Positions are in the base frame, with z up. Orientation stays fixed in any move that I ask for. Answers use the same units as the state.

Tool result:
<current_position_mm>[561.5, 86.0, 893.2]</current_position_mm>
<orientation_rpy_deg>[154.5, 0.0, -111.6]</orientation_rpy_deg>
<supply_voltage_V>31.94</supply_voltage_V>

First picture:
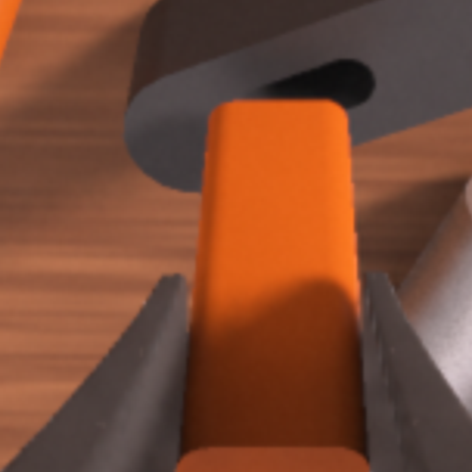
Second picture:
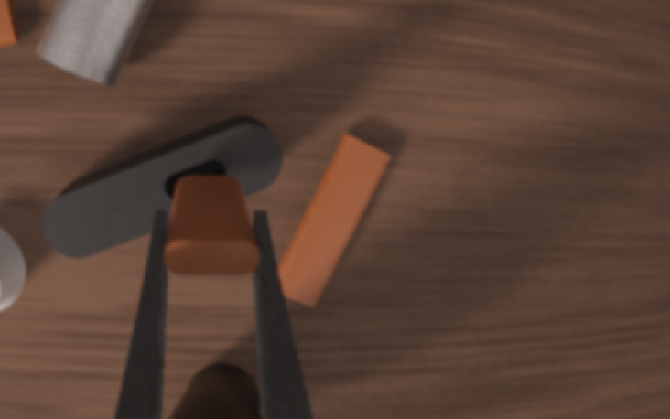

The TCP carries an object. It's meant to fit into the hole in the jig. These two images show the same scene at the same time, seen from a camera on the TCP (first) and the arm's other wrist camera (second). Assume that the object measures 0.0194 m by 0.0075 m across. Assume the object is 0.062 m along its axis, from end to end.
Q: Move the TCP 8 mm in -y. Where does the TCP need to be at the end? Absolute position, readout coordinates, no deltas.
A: [561.5, 78.0, 893.2]

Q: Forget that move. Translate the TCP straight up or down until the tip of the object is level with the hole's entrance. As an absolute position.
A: [561.5, 86.0, 885.2]
